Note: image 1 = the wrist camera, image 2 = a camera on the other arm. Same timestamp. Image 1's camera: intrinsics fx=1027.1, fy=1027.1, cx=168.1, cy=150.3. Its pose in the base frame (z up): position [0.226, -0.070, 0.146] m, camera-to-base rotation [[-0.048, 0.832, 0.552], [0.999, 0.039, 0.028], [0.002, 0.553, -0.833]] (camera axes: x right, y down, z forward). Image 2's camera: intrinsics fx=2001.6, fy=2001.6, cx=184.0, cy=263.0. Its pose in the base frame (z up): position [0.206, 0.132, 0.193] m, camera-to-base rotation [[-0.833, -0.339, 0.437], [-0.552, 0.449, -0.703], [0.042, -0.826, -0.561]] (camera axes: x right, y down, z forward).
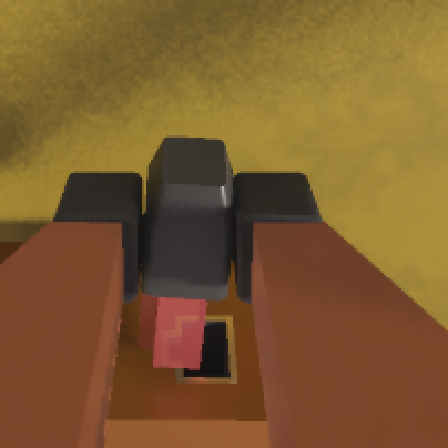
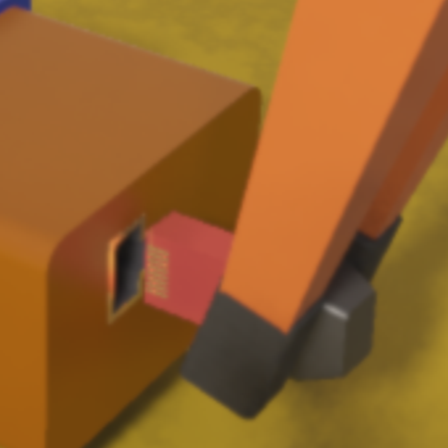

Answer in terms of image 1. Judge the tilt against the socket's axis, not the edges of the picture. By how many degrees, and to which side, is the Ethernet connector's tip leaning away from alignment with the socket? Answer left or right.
3 degrees, left

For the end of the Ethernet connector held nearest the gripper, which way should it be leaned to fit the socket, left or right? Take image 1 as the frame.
left

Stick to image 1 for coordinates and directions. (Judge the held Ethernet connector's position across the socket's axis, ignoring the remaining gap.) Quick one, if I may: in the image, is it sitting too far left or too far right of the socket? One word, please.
left

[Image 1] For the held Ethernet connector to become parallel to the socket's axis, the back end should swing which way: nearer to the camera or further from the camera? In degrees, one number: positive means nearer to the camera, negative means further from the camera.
-2

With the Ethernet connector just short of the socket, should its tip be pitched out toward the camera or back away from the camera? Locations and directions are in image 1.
Out toward the camera

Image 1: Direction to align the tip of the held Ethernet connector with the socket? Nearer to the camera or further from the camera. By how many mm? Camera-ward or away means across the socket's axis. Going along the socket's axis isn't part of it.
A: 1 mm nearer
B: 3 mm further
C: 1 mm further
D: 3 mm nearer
C

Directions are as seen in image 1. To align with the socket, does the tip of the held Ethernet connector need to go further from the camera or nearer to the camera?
Further
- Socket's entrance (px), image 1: x=205, y=348
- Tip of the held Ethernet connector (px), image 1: x=176, y=339
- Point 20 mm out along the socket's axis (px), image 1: x=210, y=243
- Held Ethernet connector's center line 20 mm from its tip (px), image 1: x=186, y=235
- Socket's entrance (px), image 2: x=126, y=269
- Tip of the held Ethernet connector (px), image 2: x=157, y=256
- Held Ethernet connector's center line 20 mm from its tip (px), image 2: x=278, y=303
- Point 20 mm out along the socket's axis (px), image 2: x=250, y=317
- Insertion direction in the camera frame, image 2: [-0.85, -0.32, 0.41]
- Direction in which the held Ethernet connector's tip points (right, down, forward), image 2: [-0.82, -0.32, 0.47]
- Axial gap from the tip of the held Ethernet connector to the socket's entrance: 2 mm
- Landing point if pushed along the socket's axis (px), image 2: x=143, y=250
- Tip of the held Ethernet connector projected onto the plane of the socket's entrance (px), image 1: x=176, y=351
